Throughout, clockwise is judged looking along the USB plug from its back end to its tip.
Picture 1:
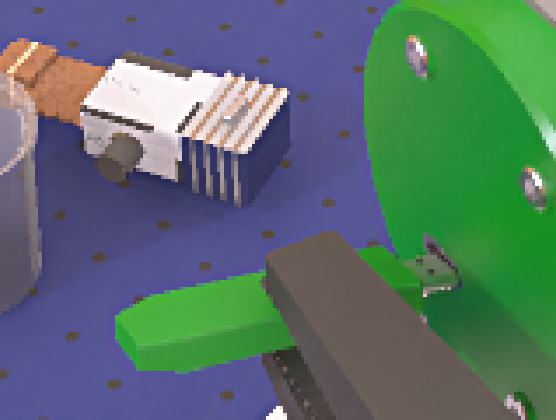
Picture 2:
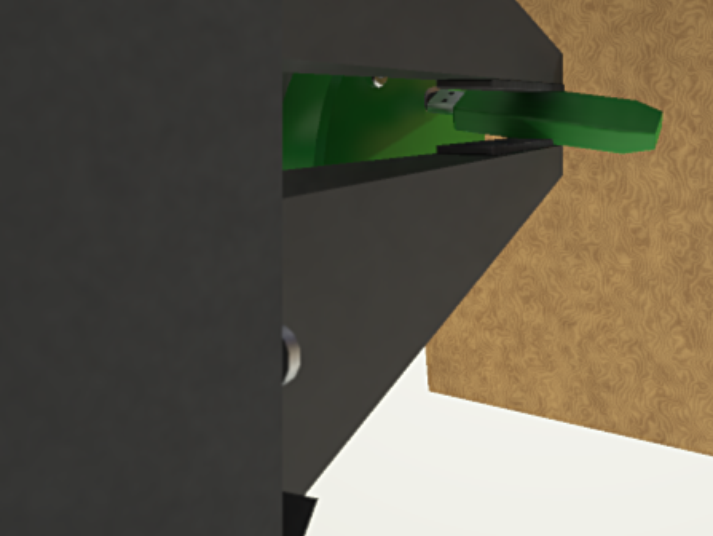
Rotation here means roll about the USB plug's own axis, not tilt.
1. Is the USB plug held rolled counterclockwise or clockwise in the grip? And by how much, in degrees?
Counterclockwise, 26°
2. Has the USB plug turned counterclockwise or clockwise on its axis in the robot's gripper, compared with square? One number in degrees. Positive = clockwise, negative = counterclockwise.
-26
